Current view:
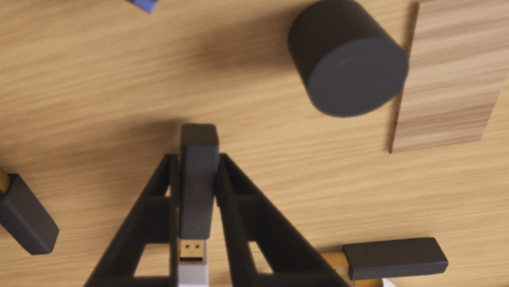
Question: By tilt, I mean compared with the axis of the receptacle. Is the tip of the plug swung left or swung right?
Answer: It's swung left.

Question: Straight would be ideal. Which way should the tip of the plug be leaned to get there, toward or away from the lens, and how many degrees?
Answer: Away from the lens, 10°

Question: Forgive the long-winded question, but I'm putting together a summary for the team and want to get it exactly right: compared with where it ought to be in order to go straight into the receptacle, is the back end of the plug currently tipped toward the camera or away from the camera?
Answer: Away

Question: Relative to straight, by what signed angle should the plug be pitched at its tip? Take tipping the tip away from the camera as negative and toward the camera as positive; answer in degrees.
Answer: -10°

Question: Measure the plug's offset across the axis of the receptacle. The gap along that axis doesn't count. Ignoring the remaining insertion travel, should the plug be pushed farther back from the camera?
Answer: Yes.

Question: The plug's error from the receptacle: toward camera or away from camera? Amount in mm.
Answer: Toward camera, 0.7 mm.
